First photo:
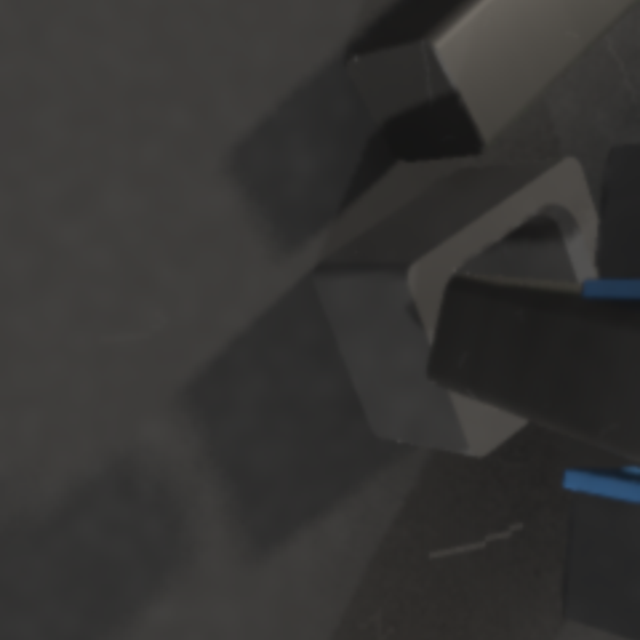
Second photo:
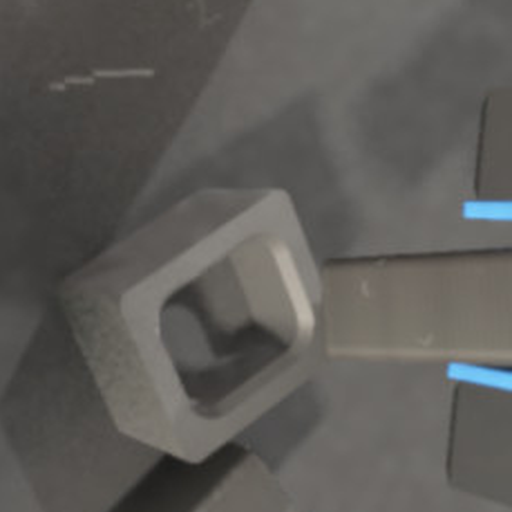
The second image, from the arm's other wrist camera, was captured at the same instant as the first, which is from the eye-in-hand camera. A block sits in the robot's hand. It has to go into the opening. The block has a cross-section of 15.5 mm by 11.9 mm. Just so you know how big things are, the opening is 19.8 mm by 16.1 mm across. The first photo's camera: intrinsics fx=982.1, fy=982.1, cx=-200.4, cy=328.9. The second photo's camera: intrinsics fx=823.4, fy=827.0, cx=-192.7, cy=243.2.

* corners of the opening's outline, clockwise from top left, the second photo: (155, 311), (272, 230), (314, 338), (203, 421)
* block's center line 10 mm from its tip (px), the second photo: (453, 307)
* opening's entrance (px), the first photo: (526, 306)
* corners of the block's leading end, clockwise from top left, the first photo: (446, 271), (587, 283), (559, 394), (420, 384)
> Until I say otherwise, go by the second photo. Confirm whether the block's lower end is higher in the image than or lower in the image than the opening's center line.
higher
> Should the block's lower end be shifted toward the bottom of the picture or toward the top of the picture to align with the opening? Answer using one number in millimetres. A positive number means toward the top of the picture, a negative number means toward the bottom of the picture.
-4.5
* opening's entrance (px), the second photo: (238, 325)
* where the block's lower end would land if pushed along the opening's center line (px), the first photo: (447, 329)
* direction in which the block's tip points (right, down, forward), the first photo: [-0.07, -0.21, 0.98]
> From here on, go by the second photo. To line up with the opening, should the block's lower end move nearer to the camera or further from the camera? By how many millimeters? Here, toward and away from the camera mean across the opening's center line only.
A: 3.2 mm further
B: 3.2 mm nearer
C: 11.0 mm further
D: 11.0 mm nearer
D
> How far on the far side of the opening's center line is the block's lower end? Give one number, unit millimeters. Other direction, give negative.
11.0
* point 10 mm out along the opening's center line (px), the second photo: (308, 339)
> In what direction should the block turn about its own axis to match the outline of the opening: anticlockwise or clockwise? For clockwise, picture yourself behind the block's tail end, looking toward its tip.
anticlockwise
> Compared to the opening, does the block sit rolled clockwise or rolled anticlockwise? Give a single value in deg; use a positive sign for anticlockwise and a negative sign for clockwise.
-32
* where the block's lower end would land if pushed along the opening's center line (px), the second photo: (310, 302)
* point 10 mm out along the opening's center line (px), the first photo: (622, 310)
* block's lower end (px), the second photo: (356, 309)
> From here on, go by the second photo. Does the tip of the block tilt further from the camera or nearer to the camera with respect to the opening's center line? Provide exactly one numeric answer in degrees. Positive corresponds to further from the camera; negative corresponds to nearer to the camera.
-12
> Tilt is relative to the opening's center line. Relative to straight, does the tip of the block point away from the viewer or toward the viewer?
toward
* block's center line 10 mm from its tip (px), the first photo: (585, 356)
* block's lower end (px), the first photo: (503, 334)
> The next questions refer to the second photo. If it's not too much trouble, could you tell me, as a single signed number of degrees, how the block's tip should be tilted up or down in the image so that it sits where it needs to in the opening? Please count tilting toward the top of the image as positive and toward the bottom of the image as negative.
+10°
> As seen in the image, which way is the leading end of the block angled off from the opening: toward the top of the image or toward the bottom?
bottom
